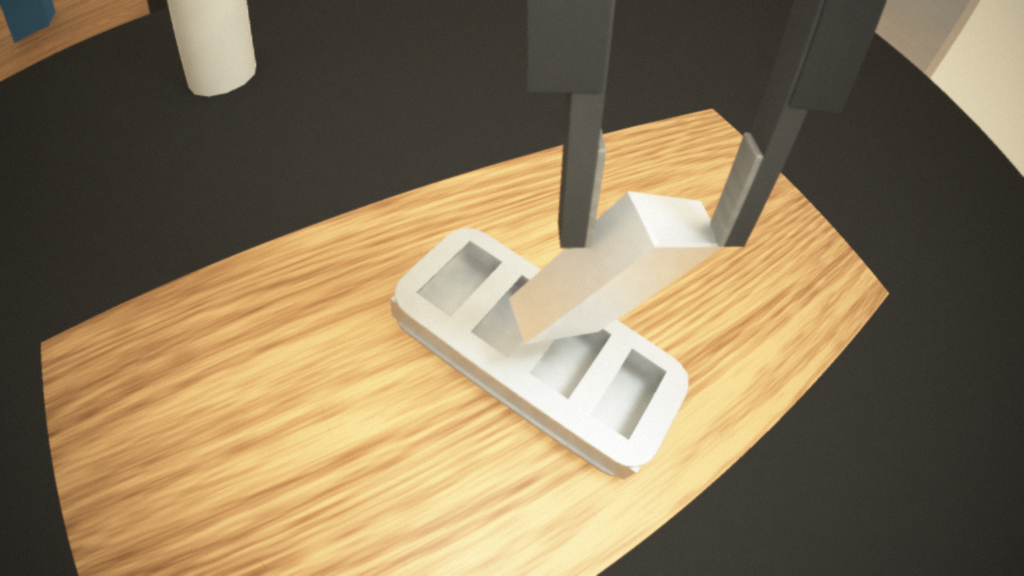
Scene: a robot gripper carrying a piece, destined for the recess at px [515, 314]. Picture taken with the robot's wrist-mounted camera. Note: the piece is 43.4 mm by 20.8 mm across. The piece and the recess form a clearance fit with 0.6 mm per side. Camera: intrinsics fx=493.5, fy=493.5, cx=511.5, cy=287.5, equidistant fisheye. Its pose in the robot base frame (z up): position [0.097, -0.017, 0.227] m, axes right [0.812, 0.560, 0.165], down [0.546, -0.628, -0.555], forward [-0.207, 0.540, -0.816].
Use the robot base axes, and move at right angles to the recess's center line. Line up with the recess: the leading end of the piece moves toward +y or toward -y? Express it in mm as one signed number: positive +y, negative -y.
4.4
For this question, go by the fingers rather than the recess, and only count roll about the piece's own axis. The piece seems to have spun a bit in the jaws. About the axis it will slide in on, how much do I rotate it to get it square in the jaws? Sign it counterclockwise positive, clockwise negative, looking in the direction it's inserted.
-21°
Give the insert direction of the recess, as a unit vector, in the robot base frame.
[0.00, 0.00, -1.00]
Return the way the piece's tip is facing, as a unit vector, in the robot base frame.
[-0.30, -0.18, -0.94]
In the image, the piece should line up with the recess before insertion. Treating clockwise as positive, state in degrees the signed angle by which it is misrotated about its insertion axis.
+33°
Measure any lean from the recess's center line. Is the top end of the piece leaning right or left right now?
Right
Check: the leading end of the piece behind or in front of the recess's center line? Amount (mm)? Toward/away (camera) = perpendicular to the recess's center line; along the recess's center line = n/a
In front, 9.2 mm
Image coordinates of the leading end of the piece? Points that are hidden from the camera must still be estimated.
(554, 317)
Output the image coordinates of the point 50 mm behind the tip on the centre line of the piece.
(629, 260)
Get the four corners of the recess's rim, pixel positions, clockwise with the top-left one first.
(521, 274), (556, 297), (507, 358), (470, 331)
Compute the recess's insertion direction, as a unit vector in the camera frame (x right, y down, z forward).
[-0.16, 0.55, 0.82]
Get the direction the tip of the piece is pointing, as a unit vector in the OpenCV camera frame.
[-0.50, 0.47, 0.73]
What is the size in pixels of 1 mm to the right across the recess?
2.0
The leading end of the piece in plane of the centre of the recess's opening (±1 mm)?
No
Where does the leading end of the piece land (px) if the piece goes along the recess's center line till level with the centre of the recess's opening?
(542, 342)
